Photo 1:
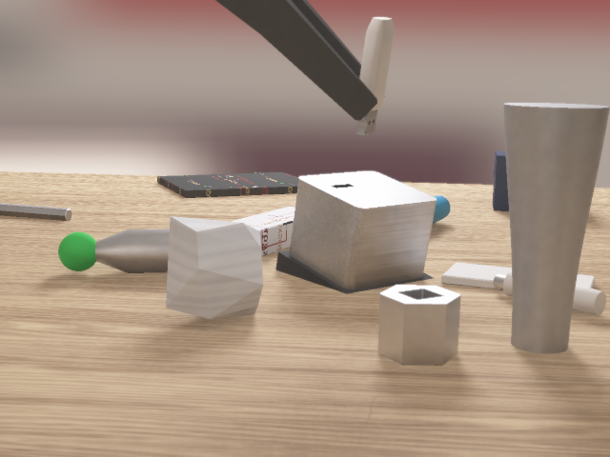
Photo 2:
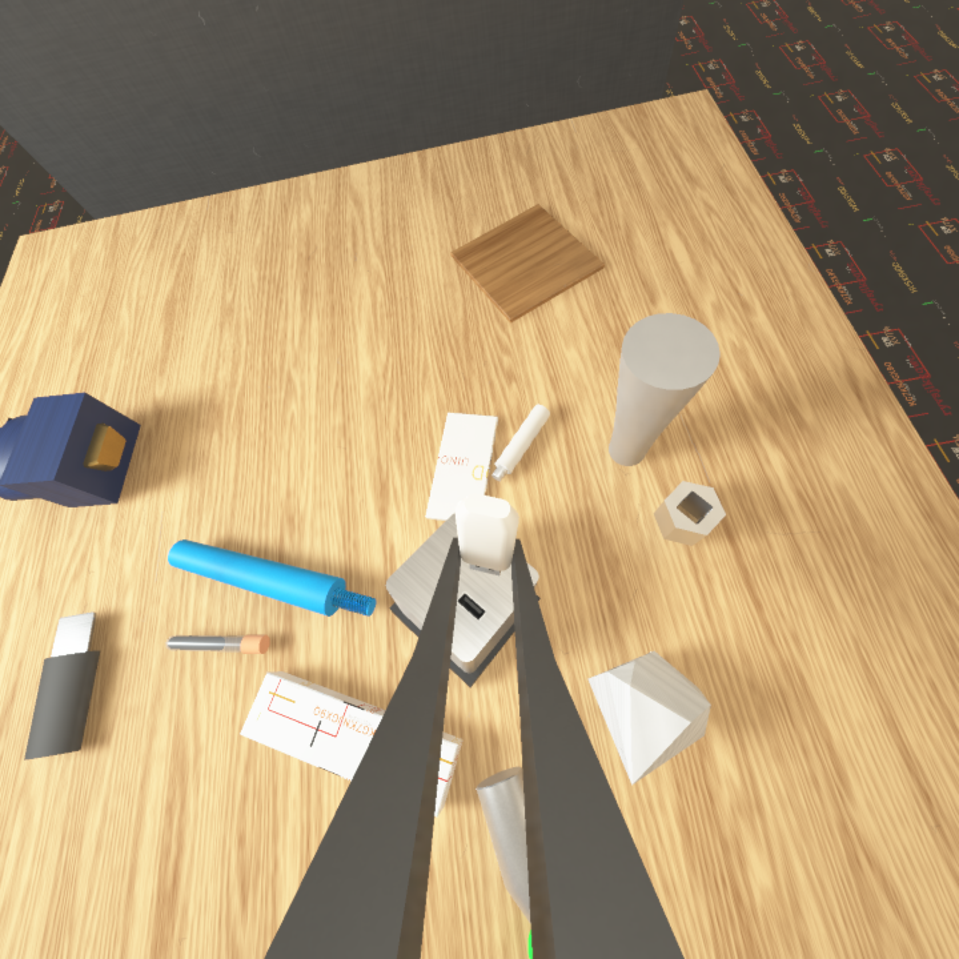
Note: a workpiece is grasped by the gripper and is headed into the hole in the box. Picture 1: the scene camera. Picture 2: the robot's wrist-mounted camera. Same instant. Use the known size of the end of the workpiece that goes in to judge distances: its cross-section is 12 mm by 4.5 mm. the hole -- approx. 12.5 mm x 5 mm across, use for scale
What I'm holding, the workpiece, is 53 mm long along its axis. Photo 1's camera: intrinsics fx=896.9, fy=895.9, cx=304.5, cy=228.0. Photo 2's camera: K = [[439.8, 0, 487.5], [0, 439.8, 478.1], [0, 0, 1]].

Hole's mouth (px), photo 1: (342,186)
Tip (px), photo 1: (365,132)
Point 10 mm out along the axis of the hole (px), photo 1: (345,166)
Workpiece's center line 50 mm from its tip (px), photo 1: (381,25)
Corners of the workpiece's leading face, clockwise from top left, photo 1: (355,133), (365,130), (374,132), (364,135)
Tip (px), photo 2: (485,567)
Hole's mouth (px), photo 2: (471,606)
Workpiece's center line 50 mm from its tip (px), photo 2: (487,510)
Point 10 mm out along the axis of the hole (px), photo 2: (470,600)
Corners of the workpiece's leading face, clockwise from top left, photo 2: (472,558), (502,565), (499,576), (469,569)
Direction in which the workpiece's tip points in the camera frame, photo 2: [-0.01, 0.50, 0.87]
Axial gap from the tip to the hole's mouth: 2.93 cm
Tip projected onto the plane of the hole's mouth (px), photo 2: (485,588)
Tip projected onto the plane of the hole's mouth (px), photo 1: (356,192)
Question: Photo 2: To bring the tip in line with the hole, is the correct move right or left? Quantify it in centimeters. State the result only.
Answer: Left, 0.60 cm
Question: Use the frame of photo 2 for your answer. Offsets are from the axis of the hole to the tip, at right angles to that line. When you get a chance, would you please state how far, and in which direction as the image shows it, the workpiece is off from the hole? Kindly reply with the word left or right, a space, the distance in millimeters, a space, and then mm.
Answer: right 6.0 mm
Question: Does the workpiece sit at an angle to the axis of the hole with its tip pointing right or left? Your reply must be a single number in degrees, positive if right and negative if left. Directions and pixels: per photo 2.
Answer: 0
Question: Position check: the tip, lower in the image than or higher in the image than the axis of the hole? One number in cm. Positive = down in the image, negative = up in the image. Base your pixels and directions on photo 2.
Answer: -0.79
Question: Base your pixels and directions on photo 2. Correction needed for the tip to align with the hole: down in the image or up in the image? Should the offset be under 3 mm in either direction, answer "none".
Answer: Down
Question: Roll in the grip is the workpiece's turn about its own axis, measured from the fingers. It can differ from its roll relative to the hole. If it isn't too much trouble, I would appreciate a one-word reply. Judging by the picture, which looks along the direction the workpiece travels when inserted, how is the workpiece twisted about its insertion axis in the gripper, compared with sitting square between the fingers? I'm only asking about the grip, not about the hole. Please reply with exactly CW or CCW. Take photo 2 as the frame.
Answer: CW
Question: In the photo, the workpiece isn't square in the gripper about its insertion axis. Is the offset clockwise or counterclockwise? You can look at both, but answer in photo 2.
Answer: Clockwise
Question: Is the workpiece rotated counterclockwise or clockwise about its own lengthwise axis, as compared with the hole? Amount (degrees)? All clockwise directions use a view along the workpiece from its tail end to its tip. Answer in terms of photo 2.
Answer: Counterclockwise, 27°
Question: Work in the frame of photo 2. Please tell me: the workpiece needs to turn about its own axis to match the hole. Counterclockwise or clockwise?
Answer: Clockwise
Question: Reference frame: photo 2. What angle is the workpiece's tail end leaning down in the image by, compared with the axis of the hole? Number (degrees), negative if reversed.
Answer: 0
